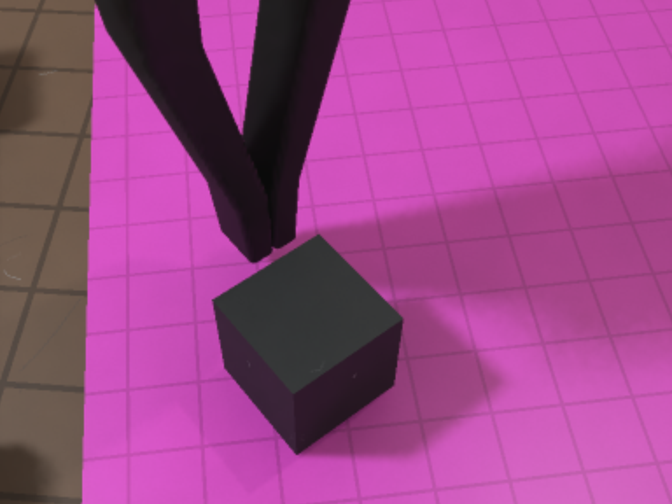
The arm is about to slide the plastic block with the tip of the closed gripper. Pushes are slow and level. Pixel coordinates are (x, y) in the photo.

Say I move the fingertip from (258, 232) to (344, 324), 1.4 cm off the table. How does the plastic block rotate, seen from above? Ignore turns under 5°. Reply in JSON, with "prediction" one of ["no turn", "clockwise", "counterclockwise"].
{"prediction": "clockwise"}
